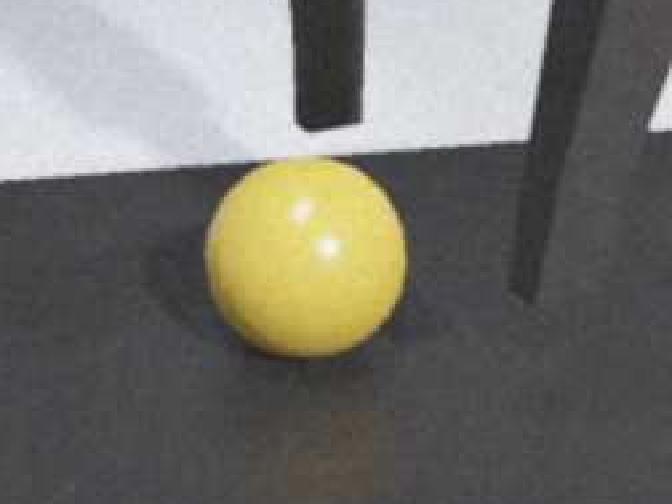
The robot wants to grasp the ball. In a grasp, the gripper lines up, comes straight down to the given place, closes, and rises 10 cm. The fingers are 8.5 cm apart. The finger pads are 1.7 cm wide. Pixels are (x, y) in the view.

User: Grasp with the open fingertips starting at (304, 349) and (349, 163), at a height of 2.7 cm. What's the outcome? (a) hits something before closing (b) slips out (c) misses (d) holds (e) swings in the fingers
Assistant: d
